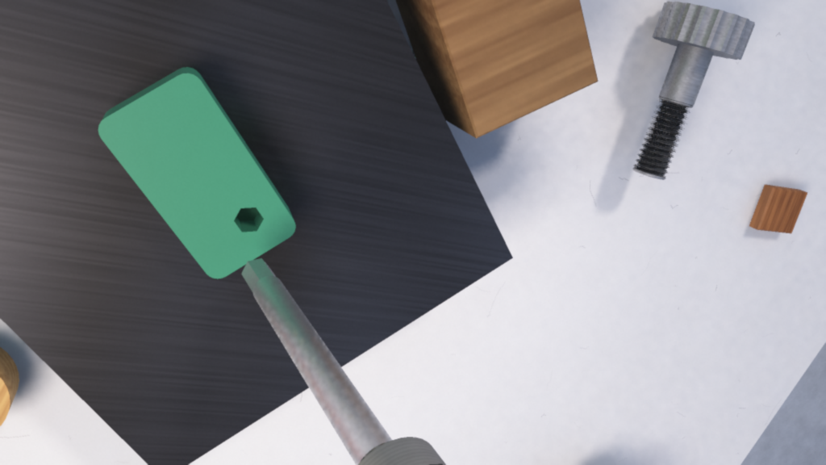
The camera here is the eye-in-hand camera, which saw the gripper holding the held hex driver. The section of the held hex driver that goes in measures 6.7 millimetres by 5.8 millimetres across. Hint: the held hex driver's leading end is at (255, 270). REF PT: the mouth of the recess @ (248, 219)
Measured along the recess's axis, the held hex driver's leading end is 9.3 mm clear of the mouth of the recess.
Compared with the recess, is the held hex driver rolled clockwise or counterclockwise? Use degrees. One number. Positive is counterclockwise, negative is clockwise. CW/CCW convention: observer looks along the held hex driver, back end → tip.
3

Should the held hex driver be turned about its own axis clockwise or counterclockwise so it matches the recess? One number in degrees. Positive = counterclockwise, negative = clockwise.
-3

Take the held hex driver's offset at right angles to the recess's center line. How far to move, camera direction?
9.2 mm toward the camera.
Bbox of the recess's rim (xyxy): [234, 207, 262, 232]

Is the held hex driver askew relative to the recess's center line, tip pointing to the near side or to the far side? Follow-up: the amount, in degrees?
5° to the near side

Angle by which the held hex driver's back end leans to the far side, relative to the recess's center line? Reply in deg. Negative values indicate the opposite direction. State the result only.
5

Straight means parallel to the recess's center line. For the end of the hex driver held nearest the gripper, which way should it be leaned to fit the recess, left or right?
left

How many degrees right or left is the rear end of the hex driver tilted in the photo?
10° right.
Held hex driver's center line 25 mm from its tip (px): (289, 322)
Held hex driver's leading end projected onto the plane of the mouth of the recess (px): (251, 254)
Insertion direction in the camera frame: [-0.30, -0.35, 0.89]
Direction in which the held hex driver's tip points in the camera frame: [-0.47, -0.38, 0.79]
